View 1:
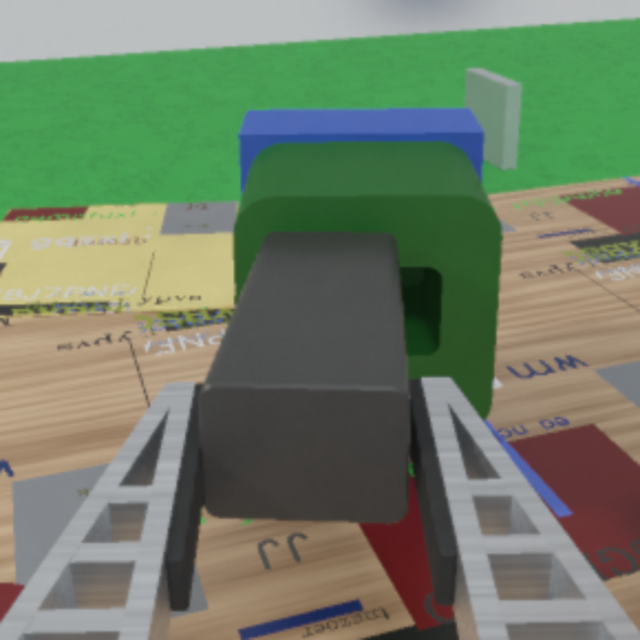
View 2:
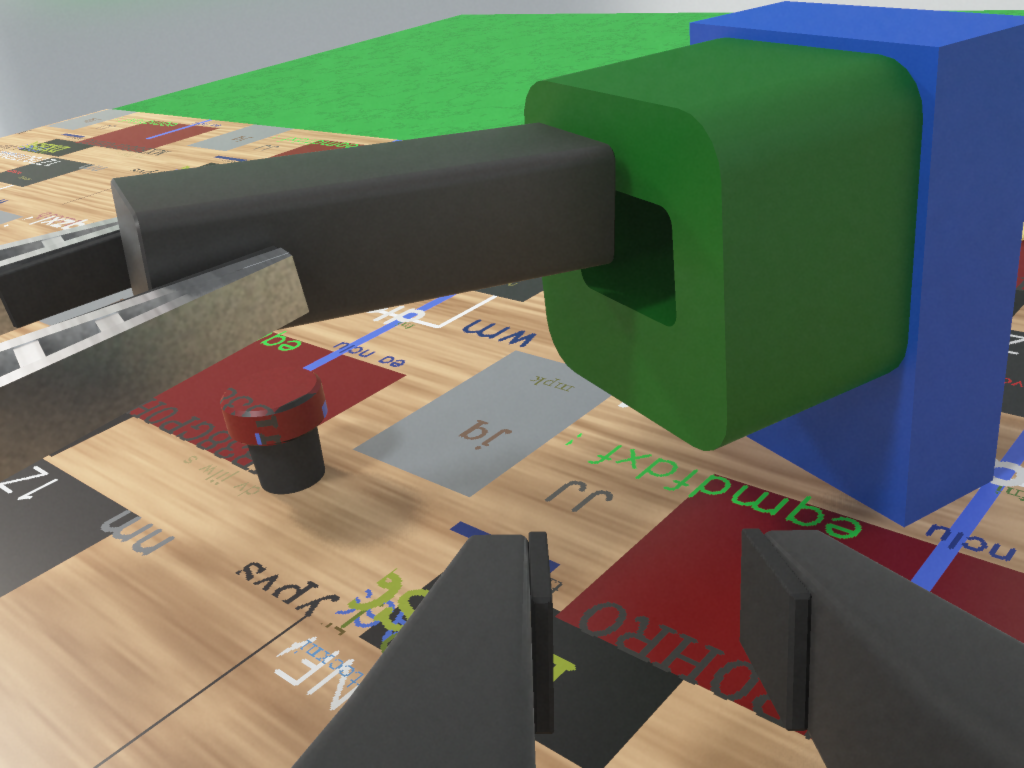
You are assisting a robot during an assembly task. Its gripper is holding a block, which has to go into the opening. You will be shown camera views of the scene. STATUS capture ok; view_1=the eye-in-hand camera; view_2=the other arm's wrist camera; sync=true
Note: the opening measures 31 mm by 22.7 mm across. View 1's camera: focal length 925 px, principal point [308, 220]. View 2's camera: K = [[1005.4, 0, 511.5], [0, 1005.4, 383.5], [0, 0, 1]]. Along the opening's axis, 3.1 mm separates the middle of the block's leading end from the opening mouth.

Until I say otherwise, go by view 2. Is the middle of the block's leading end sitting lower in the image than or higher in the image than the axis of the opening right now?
higher
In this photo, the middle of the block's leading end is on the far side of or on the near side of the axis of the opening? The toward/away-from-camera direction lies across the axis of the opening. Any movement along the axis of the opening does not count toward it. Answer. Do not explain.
far side
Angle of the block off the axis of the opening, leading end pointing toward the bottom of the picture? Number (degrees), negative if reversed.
+6
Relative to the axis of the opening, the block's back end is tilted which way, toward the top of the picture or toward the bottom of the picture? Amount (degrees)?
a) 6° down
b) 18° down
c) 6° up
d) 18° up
c
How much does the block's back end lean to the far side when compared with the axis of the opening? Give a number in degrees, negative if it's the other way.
0
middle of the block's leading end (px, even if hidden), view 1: [330, 277]
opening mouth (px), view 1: [374, 312]
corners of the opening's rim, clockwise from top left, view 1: [306, 267], [443, 267], [439, 355], [307, 356]
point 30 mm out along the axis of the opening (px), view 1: [380, 378]
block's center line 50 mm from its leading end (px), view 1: [316, 370]
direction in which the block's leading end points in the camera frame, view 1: [0.07, -0.26, 0.96]
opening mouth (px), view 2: [622, 250]
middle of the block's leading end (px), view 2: [573, 190]
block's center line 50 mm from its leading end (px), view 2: [315, 232]
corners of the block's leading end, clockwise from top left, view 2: [536, 122], [615, 148], [614, 263], [538, 226]
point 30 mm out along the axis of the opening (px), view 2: [481, 296]
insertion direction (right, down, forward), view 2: [0.86, -0.32, 0.39]
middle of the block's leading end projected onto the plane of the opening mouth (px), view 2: [587, 186]
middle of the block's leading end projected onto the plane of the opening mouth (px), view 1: [330, 272]
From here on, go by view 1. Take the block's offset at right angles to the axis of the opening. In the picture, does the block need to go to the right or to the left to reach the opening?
It needs to go to the right.
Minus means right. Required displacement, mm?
-9.6 mm
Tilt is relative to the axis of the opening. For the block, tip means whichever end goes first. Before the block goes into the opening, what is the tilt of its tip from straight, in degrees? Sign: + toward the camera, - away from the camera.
-6°
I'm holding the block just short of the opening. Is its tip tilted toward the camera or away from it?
Away from the camera.
